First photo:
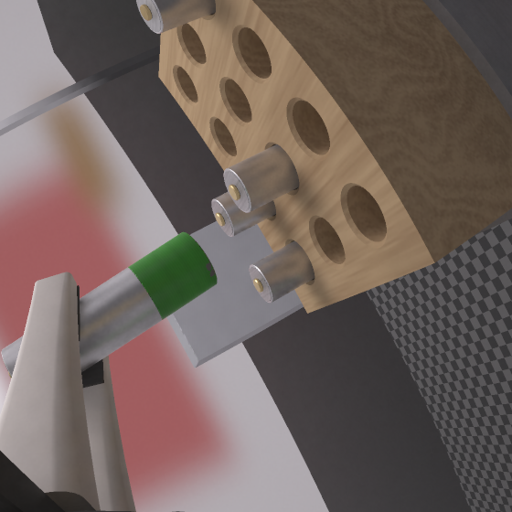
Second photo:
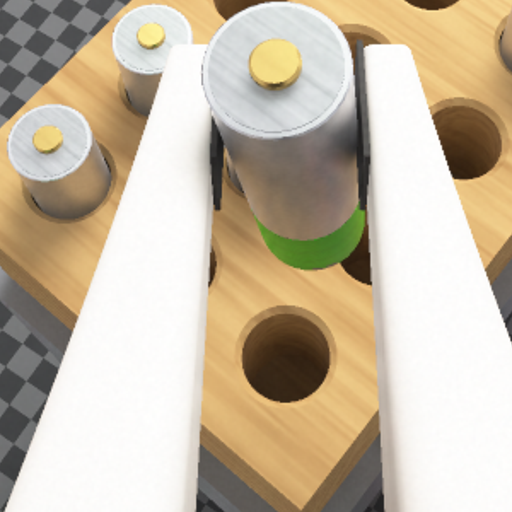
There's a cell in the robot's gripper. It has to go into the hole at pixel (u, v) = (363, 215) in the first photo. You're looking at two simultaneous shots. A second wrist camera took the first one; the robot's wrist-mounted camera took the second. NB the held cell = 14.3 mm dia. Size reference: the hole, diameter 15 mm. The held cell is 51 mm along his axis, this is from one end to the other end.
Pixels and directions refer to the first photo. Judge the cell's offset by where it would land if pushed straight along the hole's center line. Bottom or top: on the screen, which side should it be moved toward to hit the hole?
bottom
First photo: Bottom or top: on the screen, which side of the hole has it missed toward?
top
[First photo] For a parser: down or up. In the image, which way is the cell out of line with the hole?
up
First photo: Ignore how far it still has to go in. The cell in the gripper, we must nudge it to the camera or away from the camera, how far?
To the camera, 3.3 mm.
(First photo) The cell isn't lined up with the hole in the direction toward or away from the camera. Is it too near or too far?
Too far
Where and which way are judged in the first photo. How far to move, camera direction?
3.3 mm toward the camera.
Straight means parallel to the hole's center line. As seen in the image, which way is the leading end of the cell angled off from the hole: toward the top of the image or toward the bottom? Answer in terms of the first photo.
top
